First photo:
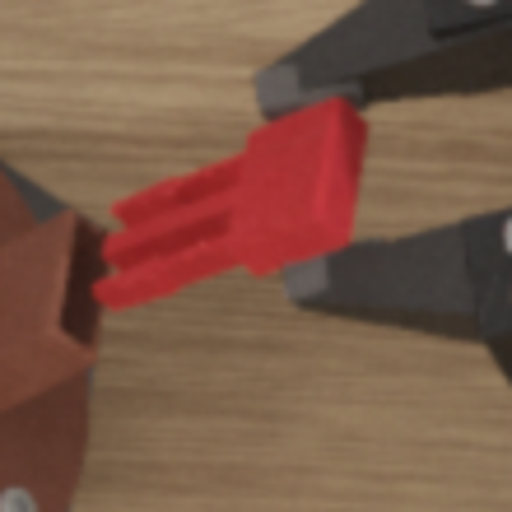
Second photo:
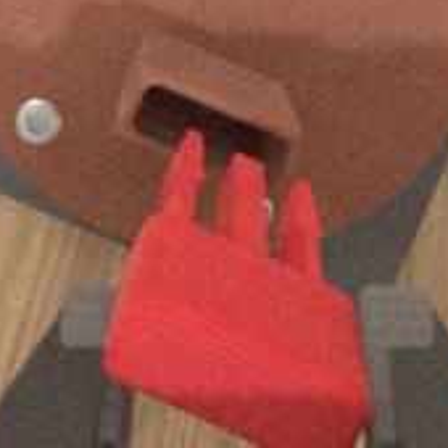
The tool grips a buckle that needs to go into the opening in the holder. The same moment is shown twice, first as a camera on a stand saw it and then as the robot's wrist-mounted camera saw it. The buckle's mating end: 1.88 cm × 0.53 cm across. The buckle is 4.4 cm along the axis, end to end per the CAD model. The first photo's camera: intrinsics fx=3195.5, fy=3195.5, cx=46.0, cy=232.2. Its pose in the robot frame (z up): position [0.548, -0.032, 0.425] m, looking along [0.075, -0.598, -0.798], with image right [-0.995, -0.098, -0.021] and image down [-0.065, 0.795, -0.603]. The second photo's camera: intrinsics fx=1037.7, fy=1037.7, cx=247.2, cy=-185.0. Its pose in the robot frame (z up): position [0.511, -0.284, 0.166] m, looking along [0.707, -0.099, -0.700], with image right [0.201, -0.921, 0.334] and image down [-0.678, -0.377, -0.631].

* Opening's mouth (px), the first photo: [84, 283]
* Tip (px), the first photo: [113, 257]
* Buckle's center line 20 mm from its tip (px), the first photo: [216, 218]
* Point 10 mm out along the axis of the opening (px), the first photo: [130, 258]
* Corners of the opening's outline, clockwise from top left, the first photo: [77, 218], [111, 240], [92, 351], [57, 328]
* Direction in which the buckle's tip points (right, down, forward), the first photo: [-0.73, 0.29, 0.62]
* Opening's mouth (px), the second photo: [211, 135]
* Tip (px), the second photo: [241, 175]
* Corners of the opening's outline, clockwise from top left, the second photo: [149, 80], [293, 141], [272, 191], [127, 129]
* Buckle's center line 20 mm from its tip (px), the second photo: [239, 252]
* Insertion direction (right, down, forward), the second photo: [-0.08, 0.02, 1.00]
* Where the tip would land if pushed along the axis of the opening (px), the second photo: [239, 168]
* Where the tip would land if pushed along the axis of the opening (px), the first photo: [101, 264]
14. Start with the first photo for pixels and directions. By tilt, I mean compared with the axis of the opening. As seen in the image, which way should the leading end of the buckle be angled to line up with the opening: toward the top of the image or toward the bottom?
bottom
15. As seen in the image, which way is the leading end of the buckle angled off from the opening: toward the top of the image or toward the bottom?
top
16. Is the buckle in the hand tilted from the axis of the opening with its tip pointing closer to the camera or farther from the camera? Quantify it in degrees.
2.5° closer
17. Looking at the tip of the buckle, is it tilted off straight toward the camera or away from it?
Toward
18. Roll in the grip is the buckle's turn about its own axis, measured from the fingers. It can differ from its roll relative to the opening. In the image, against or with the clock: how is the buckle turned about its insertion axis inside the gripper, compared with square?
with the clock
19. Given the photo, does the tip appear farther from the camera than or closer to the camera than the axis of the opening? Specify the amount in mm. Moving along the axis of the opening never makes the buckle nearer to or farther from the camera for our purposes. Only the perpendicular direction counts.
5 mm farther
